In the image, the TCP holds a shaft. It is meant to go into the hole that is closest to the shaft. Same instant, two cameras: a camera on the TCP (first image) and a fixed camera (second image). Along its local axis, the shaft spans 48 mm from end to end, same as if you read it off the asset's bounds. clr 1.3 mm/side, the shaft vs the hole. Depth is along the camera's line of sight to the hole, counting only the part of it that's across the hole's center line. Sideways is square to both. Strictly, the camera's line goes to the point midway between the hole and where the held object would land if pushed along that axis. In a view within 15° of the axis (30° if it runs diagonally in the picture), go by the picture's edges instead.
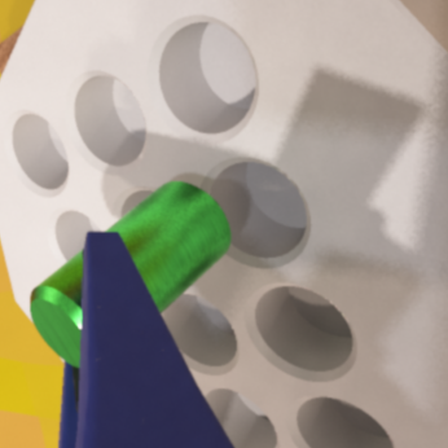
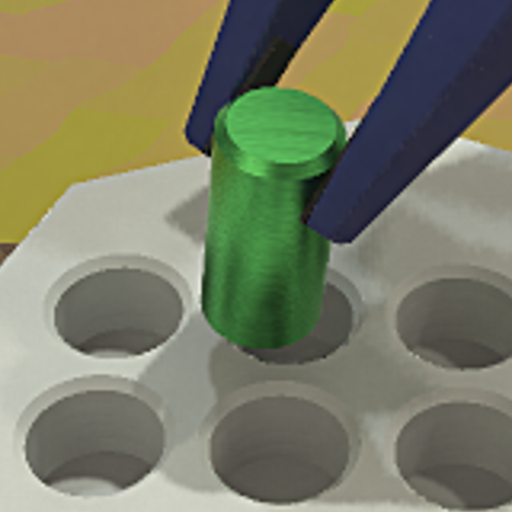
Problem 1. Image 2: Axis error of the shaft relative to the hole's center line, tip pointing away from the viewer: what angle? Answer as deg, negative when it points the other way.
5
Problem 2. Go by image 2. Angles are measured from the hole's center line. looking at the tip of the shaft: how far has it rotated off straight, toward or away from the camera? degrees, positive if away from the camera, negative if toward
+5°
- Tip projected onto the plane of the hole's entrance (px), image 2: (261, 340)
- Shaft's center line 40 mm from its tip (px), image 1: (84, 313)
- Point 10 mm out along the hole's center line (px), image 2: (288, 272)
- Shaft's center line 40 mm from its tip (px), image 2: (277, 156)
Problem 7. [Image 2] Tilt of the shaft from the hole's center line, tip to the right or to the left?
Left
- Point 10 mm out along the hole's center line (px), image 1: (227, 233)
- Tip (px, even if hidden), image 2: (260, 308)
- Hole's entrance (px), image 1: (250, 214)
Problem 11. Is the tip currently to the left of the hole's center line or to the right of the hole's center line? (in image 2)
Left
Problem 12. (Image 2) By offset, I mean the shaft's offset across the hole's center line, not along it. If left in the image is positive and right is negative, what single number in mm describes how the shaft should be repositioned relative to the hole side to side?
-5.3 mm
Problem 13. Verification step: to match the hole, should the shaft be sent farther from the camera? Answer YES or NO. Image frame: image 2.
YES
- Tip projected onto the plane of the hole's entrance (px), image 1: (214, 203)
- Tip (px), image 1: (194, 218)
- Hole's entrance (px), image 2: (288, 310)
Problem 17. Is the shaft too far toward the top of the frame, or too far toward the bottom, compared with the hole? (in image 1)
Too far toward the top
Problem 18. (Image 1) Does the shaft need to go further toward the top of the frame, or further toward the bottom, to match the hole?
Further toward the bottom
